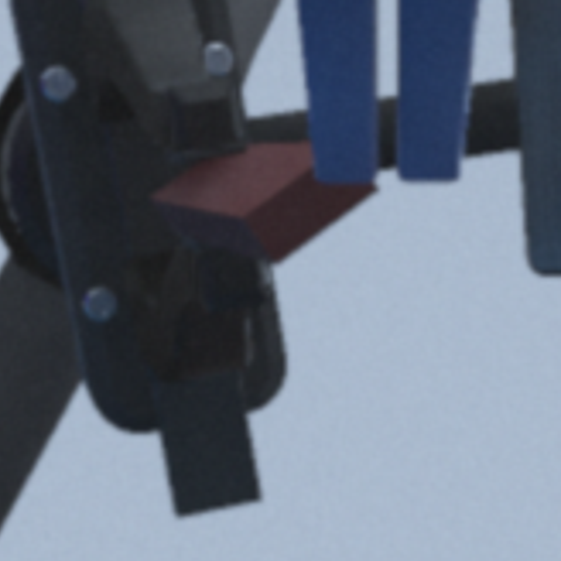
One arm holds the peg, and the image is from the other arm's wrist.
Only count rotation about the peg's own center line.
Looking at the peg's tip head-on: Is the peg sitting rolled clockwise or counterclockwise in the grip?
counterclockwise
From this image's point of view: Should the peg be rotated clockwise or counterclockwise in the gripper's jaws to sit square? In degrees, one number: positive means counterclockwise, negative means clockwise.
-26
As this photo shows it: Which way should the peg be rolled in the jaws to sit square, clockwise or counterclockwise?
clockwise
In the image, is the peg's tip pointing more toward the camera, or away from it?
toward
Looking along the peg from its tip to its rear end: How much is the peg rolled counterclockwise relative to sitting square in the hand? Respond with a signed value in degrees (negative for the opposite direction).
26
